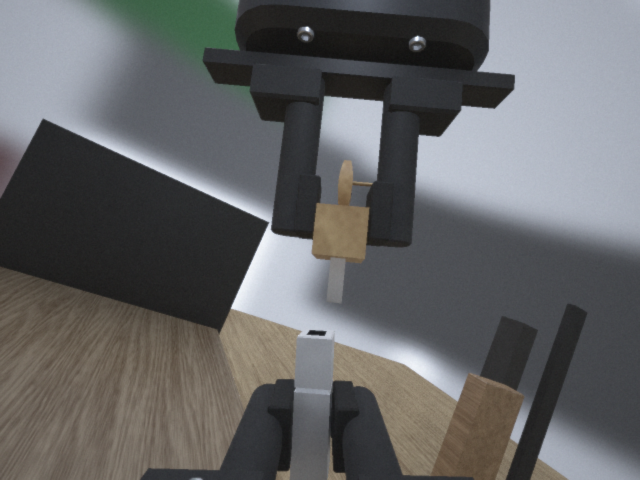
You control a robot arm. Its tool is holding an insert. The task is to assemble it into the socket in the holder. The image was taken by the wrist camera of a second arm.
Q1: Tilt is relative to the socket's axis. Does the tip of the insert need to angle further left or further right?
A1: Further right
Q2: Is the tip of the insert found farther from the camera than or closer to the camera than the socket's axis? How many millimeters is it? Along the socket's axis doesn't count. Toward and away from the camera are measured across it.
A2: 1.3 mm closer
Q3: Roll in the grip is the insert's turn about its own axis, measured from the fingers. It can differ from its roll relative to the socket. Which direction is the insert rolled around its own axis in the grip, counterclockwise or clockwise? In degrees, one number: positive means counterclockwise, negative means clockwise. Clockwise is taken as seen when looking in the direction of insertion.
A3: -3
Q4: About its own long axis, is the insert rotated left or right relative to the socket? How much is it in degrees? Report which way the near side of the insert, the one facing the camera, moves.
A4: 2° right
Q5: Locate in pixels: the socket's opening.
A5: [316, 332]
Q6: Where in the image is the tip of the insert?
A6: [334, 302]
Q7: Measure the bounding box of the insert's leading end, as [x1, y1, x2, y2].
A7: [326, 300, 341, 303]
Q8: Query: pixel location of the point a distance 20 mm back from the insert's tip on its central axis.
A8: [340, 239]
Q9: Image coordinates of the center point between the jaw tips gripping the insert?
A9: [340, 239]
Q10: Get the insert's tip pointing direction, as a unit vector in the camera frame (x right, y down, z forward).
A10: [-0.10, 0.98, -0.14]
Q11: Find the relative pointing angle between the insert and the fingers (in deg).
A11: 0
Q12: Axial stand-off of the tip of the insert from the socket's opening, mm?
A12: 10.0 mm
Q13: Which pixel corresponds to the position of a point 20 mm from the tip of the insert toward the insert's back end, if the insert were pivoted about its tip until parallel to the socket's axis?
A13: [336, 239]
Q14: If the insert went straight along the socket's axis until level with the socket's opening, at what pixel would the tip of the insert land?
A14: [332, 334]
